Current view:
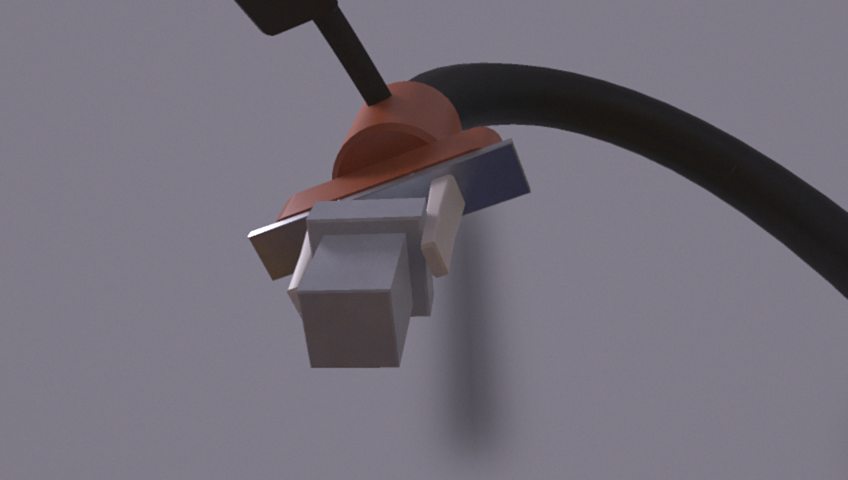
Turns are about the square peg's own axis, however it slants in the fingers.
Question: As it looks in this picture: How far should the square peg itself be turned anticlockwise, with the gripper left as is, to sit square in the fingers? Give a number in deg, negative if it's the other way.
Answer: 17.8
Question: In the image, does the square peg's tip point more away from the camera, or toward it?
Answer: Toward
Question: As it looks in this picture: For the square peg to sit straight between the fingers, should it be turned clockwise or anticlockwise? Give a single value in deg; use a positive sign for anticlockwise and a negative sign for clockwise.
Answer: 17.8
